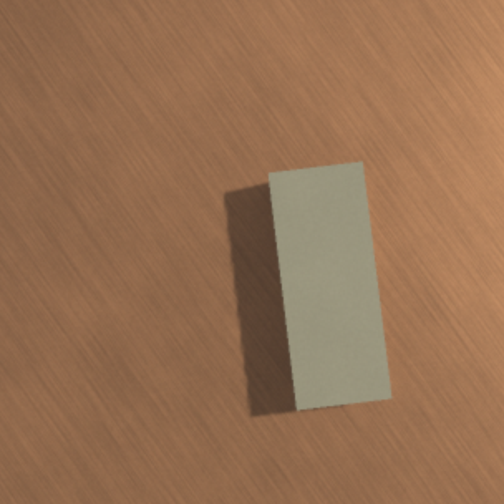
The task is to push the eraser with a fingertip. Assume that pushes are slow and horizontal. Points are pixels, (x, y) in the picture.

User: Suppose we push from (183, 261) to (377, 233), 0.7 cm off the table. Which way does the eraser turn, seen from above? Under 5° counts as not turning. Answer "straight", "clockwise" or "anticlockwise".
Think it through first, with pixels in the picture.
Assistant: In the picture, it goes mostly right.
The center of mass is at (330, 286).
The push's line passes above the center of mass.
Pushing right, above the center of mass, turns it clockwise.
Answer: clockwise
